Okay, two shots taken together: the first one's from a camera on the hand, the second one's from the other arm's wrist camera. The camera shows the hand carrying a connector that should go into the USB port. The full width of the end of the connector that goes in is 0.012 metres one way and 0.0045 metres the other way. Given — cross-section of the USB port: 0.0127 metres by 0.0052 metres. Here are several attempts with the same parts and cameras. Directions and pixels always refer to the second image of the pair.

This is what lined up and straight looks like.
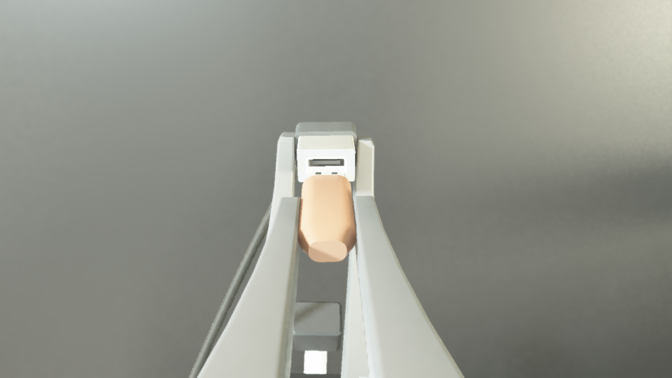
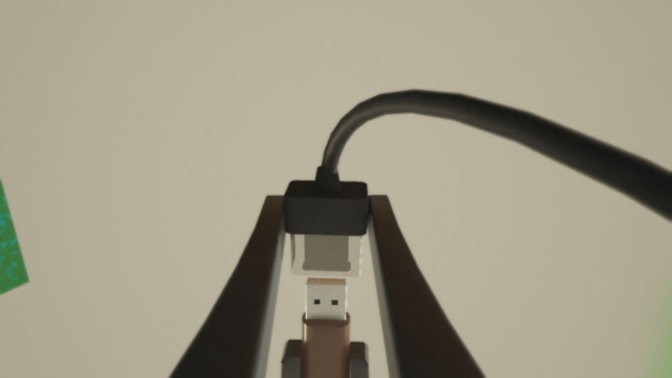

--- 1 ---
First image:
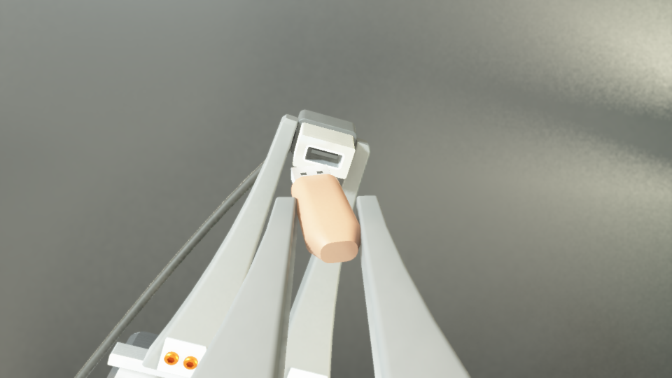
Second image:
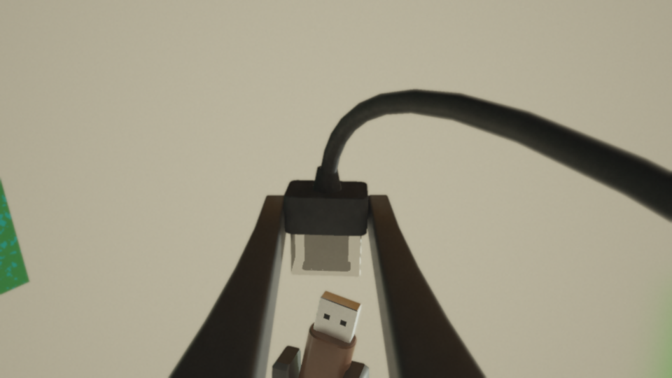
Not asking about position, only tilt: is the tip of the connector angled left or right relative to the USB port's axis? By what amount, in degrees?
Right, 11°
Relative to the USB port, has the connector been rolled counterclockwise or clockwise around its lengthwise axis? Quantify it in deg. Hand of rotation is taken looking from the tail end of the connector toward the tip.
Counterclockwise, 17°
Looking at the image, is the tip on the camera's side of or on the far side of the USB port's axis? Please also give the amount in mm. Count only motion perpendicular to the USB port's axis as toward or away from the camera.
Camera's side, 2 mm
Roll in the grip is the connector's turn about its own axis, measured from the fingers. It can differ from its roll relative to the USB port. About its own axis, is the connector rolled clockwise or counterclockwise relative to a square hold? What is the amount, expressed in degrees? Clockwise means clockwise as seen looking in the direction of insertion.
0°

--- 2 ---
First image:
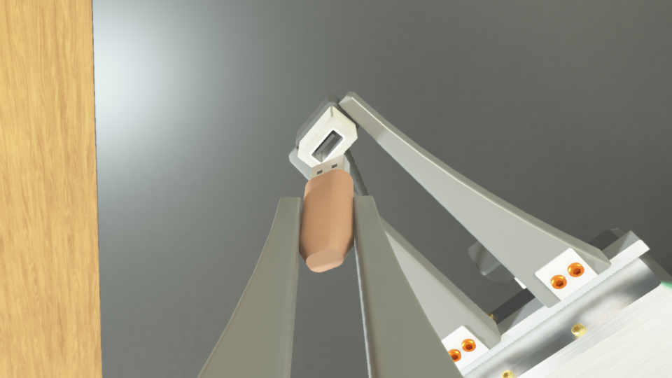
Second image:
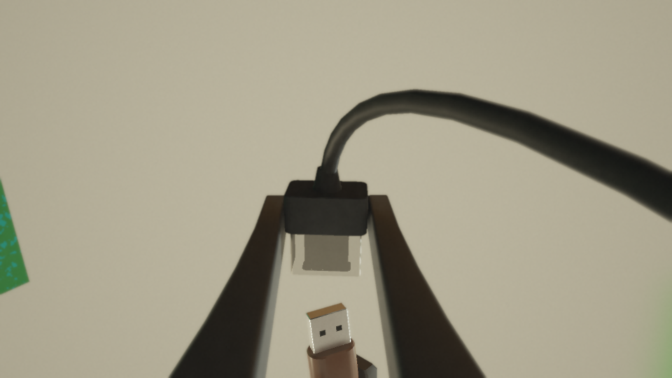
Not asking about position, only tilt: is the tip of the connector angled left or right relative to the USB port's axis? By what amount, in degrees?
Left, 7°
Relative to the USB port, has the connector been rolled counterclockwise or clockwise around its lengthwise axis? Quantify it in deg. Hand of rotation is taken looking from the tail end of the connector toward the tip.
Clockwise, 24°
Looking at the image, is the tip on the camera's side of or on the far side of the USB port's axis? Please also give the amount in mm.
Camera's side, 2 mm
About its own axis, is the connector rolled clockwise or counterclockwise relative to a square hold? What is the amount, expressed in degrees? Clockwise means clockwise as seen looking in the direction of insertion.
Counterclockwise, 26°

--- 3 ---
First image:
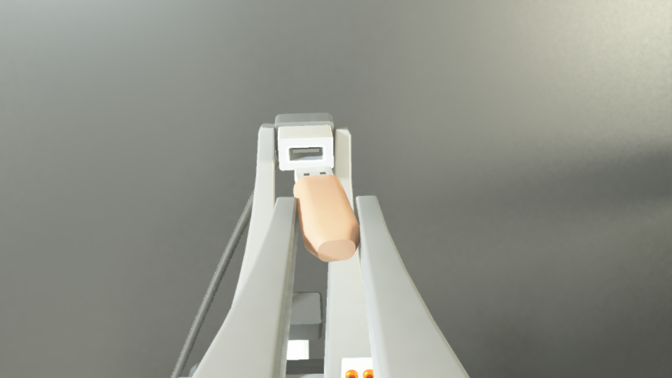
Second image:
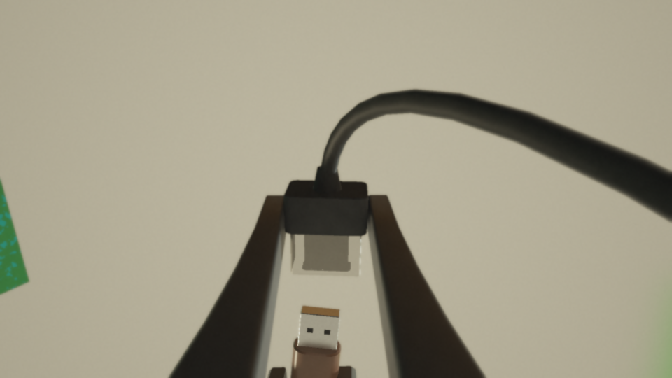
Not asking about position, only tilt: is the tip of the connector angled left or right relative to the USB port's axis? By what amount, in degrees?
Right, 5°
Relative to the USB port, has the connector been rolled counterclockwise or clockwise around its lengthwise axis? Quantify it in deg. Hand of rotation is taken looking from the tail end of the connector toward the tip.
0°
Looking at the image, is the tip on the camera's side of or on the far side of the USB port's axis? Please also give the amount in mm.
0 mm
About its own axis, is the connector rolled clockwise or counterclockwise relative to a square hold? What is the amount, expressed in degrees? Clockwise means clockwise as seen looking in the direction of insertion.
0°

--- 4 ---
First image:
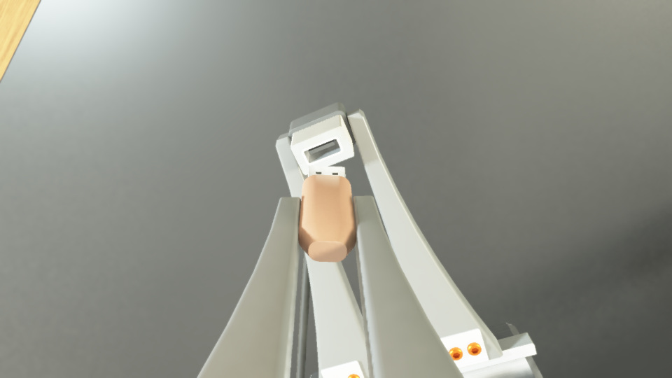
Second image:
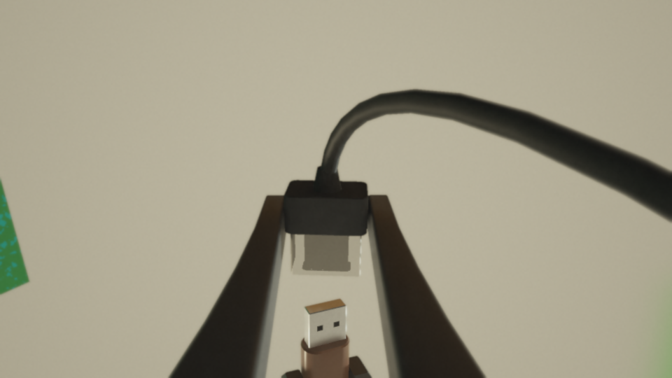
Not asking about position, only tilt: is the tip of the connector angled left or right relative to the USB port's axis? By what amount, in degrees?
0°
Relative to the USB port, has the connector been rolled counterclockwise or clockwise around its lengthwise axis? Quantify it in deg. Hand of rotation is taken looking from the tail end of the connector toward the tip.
Clockwise, 26°
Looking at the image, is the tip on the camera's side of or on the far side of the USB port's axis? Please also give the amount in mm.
Camera's side, 3 mm
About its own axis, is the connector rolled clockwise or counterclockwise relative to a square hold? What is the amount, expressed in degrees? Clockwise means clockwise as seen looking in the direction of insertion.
Clockwise, 4°

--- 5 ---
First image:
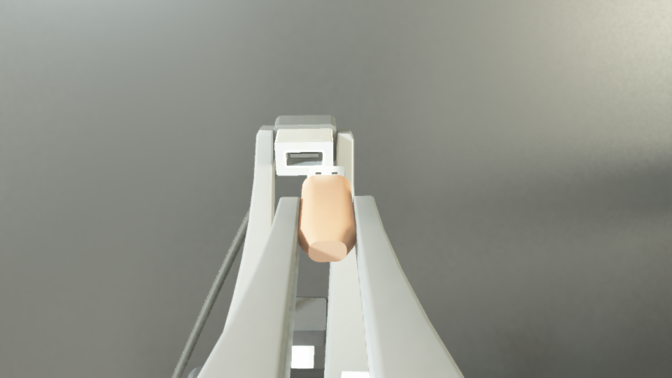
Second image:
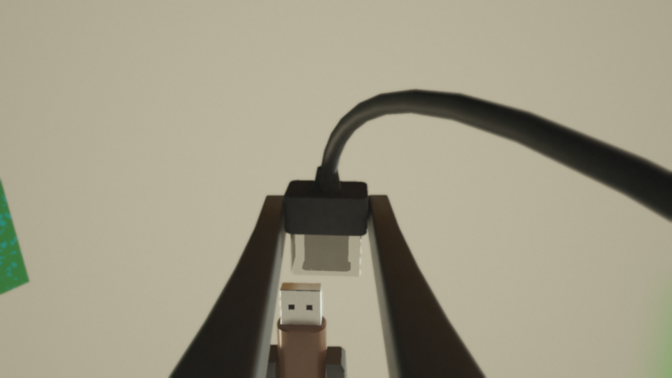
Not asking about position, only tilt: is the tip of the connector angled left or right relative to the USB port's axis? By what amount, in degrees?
0°
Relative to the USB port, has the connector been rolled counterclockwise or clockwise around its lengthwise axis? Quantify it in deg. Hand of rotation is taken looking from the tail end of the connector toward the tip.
0°
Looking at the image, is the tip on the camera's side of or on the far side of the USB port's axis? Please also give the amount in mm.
Camera's side, 2 mm
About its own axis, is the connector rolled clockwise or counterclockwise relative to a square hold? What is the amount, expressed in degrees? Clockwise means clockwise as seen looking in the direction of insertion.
0°
